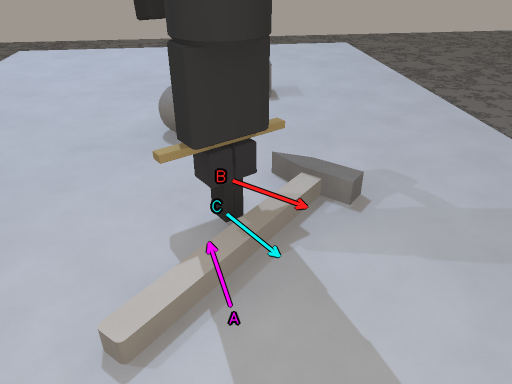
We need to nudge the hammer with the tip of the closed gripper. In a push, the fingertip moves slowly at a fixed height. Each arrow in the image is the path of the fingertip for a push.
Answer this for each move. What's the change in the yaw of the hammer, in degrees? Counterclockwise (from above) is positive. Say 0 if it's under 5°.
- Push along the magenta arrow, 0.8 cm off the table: -16
